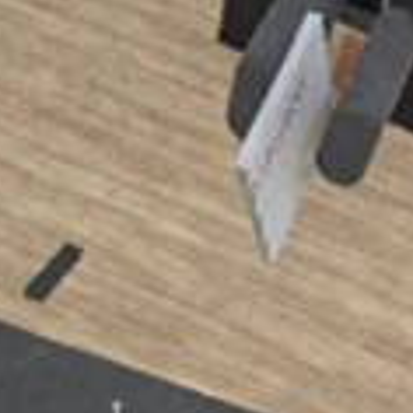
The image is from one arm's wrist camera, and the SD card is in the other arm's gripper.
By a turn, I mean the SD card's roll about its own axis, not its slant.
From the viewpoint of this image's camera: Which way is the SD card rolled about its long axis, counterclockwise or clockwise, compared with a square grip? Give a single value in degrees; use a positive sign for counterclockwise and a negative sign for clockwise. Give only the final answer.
19
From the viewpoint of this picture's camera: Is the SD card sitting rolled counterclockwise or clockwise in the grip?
Counterclockwise
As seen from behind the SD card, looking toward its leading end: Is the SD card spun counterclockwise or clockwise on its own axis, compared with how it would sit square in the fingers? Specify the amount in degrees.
Clockwise, 19 deg
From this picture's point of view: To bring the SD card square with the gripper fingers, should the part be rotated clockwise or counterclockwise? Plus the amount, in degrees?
Clockwise, 19 deg
